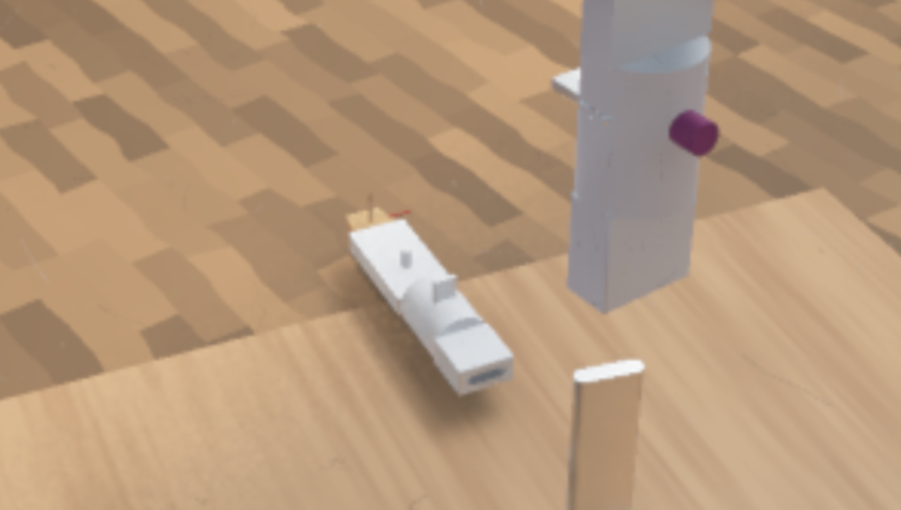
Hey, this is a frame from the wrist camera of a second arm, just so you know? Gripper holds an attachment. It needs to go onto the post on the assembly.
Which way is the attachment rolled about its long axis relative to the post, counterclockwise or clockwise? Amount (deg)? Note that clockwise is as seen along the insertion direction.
20 deg counterclockwise
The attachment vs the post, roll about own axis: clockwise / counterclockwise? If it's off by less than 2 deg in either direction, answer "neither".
counterclockwise
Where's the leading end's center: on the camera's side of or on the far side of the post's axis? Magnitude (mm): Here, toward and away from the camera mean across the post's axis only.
1 mm to the far side
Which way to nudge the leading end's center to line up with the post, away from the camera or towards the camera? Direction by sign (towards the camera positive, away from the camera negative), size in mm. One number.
1
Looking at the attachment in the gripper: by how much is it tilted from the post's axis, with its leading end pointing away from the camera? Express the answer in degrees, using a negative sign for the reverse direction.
-1
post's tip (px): [608, 370]
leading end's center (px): [628, 282]
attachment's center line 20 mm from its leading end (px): [638, 144]
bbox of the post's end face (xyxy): [573, 360, 643, 381]
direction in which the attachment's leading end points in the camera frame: [-0.03, 0.83, 0.55]
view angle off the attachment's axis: 55 deg
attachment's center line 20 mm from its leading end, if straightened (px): [638, 146]
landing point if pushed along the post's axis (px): [621, 368]
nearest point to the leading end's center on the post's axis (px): [614, 284]
